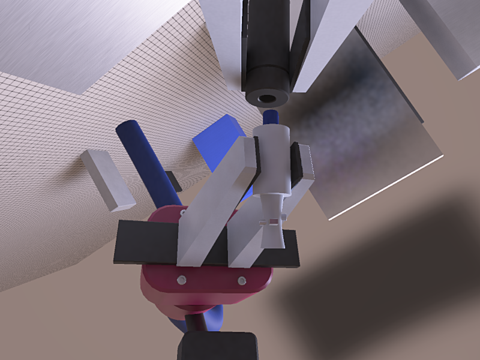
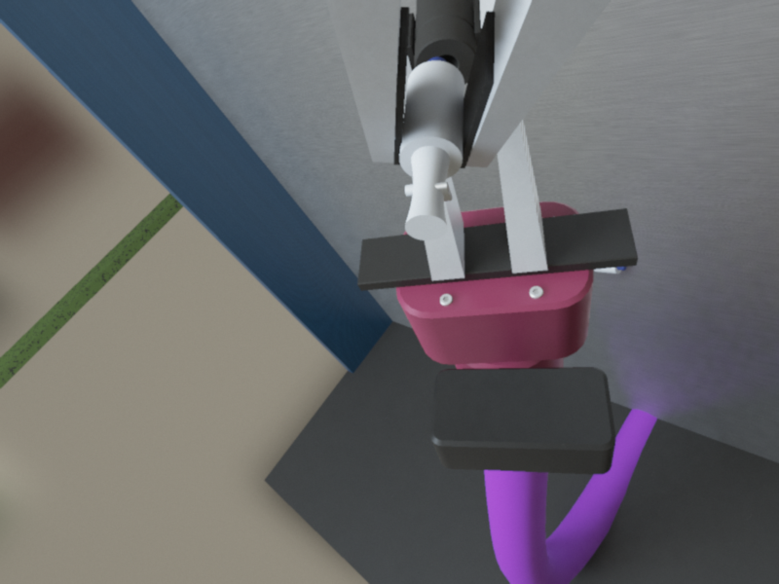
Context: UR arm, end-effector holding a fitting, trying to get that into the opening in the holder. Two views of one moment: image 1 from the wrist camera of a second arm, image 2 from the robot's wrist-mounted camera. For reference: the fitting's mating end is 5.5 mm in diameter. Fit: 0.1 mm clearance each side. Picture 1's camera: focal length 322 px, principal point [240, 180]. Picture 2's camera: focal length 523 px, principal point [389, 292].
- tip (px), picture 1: [270, 112]
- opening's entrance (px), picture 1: [267, 99]
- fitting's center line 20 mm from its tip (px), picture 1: [271, 168]
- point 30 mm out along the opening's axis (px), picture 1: [265, 184]
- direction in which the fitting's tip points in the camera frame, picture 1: [0.00, -0.98, 0.18]
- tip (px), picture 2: [437, 66]
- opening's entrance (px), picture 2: [445, 66]
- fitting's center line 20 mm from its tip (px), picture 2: [432, 127]
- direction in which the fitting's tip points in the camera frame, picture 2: [0.09, -0.87, 0.49]
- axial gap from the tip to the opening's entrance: 3.4 mm
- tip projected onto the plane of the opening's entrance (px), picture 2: [437, 56]
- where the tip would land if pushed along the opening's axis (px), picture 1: [270, 103]
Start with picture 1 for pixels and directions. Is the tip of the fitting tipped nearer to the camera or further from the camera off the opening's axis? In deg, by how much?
2 degrees nearer
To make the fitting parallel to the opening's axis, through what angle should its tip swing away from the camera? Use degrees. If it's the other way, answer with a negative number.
2
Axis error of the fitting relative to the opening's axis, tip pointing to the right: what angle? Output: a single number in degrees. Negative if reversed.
-2
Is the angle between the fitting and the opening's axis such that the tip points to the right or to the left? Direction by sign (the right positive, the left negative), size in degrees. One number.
-2
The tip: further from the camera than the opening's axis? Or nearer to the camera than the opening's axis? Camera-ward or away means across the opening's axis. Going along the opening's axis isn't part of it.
further
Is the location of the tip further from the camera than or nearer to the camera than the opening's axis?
further
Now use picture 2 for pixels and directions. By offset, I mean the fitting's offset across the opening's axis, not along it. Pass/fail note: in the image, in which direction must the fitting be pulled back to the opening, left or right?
Right
